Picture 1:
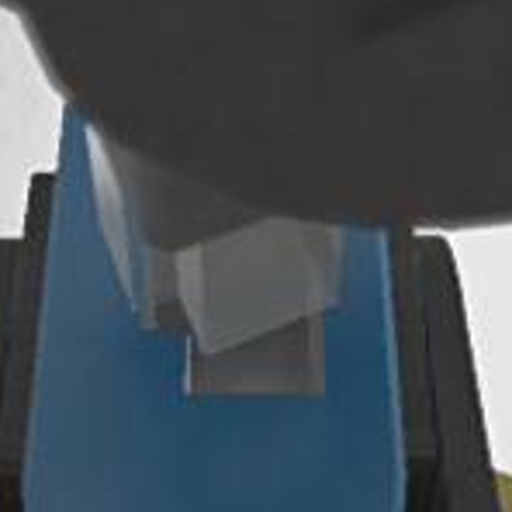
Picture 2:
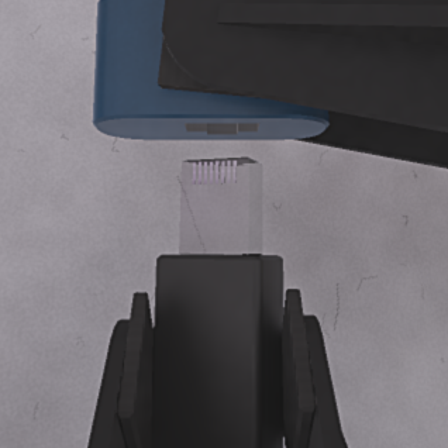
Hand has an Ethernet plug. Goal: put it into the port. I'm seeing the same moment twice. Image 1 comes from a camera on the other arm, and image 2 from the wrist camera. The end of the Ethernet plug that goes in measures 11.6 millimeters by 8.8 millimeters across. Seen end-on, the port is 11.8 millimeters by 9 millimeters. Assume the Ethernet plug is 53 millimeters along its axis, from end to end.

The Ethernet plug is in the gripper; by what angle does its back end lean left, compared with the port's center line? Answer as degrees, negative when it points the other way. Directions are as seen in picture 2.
1
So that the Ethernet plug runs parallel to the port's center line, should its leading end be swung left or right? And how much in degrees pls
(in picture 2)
1° left
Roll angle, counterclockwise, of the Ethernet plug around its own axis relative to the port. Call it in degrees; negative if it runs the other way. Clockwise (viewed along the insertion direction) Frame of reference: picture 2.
23
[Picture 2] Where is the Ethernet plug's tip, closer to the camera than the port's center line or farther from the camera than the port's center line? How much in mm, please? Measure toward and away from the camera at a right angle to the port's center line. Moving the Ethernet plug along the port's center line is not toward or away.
1.5 mm farther
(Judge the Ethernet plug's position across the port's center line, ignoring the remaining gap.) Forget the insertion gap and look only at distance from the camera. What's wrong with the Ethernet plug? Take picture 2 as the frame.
Too far from the camera.
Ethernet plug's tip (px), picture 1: (223, 229)
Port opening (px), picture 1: (254, 279)
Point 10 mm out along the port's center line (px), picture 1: (256, 176)
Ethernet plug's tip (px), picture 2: (222, 161)
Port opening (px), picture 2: (222, 127)
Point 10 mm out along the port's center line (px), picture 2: (222, 189)
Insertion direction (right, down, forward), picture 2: [-0.01, -0.99, 0.17]
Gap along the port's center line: 5.3 mm
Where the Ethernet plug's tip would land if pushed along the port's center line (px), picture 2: (222, 129)
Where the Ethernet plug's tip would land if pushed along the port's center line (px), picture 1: (224, 281)
